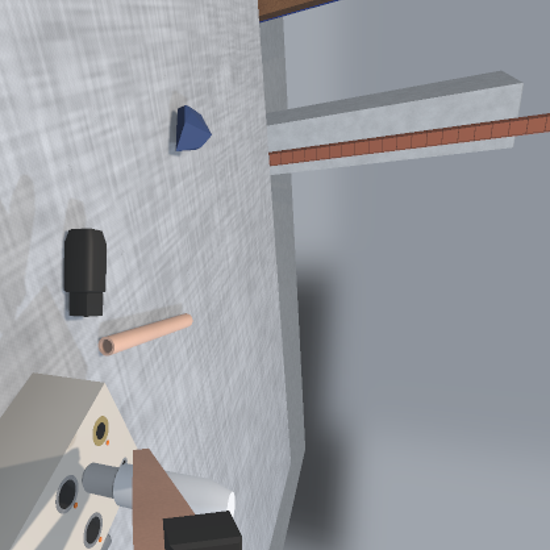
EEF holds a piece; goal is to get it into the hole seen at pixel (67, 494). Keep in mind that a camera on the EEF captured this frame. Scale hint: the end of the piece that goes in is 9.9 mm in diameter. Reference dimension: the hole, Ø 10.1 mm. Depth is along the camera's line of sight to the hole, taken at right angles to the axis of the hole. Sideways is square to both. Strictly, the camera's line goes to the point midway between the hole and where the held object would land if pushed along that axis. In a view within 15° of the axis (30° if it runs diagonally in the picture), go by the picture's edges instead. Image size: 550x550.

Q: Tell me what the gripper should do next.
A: Swing the piece's rear end 2° down in the image, pivoting on its leading end. Shift the piece 7.3 mm down in the image and 6.2 mm away from the camera. Then guide it straight in.
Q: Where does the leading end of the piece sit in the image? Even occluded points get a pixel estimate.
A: (87, 476)
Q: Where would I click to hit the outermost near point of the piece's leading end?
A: (82, 475)
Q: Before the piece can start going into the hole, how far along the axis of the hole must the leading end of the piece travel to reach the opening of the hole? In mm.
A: 10.0 mm
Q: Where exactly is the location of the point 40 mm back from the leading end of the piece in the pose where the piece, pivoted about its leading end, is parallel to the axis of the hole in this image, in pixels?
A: (198, 506)
